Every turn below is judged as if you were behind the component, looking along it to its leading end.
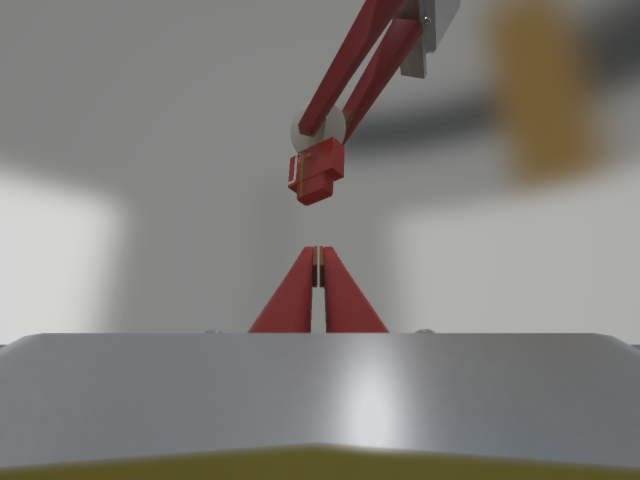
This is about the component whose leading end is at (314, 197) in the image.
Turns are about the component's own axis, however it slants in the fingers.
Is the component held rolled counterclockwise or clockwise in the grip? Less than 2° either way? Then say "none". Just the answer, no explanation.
clockwise
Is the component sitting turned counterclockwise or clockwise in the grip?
clockwise
